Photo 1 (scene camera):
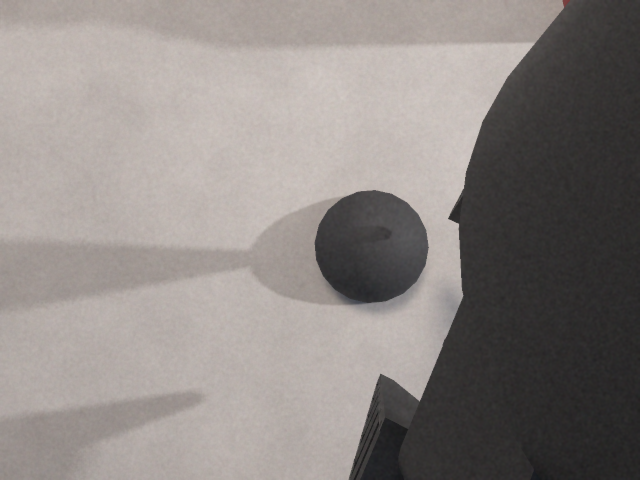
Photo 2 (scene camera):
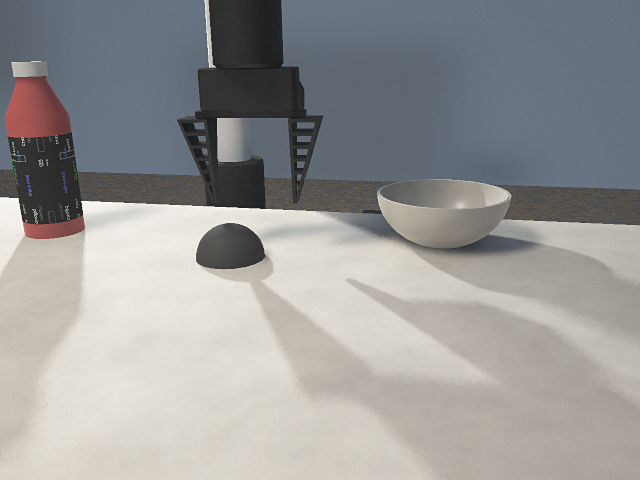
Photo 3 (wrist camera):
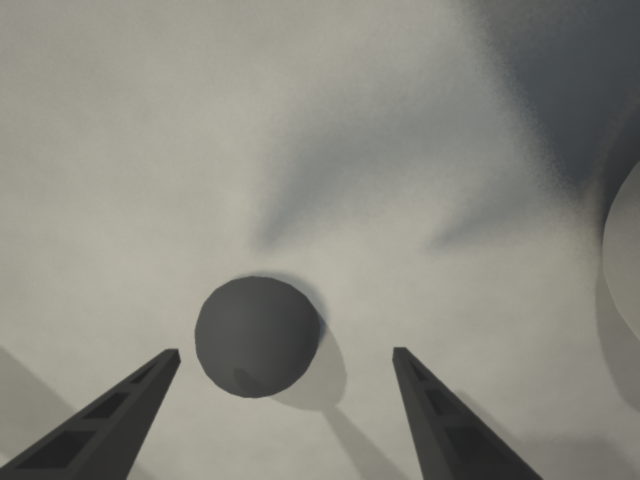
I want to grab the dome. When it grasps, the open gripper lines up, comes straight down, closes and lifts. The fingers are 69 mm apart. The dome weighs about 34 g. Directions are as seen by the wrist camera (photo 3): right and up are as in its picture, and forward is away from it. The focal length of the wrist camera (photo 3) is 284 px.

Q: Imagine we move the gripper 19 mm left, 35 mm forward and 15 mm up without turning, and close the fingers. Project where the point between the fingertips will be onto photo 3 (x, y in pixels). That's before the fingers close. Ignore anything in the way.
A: (253, 290)

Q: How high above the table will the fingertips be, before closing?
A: 6 mm

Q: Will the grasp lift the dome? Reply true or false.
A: false

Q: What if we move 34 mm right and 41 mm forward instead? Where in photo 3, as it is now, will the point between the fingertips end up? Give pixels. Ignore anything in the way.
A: (368, 319)

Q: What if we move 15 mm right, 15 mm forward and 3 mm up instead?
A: (330, 329)
